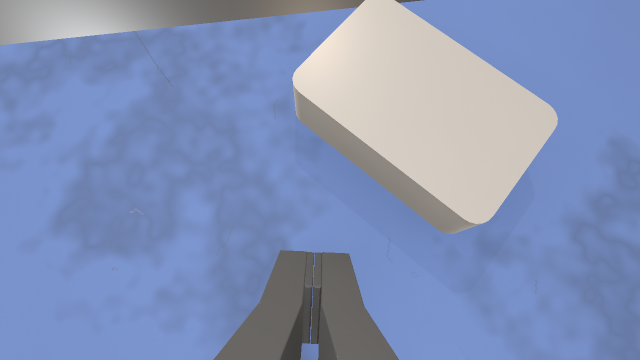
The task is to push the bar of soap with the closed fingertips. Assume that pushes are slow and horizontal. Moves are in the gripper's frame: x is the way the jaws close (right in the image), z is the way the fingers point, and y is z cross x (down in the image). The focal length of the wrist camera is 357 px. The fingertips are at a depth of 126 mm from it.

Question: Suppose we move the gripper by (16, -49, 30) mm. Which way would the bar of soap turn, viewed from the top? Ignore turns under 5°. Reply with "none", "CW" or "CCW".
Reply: CW

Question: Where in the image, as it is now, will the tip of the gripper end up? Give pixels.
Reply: (361, 128)

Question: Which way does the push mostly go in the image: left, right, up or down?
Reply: up
